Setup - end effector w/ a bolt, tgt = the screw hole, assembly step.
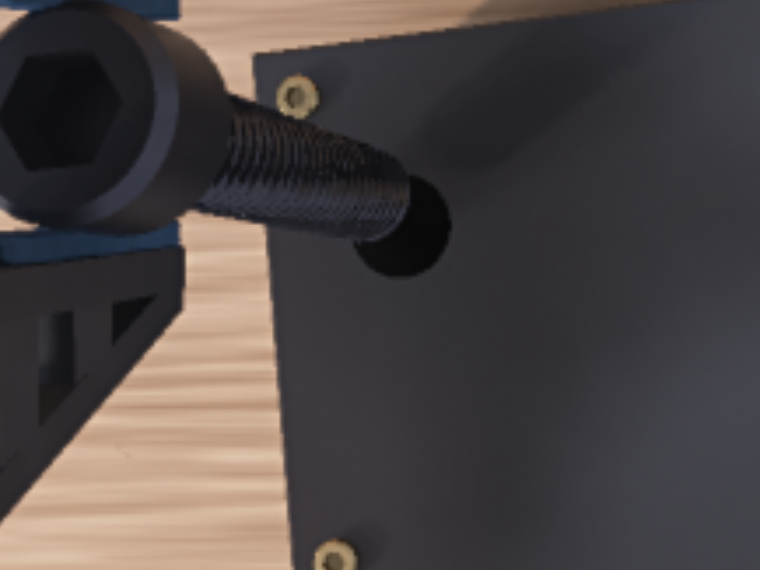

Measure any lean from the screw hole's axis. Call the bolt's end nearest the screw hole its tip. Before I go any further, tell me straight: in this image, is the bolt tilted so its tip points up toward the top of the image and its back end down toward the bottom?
No
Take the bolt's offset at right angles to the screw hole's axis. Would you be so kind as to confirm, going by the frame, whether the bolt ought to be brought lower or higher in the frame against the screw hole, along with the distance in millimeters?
Lower, 3 mm
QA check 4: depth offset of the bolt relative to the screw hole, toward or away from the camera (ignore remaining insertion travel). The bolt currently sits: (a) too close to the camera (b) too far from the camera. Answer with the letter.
b
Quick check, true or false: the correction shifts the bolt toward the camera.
True
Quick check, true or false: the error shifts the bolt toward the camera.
False
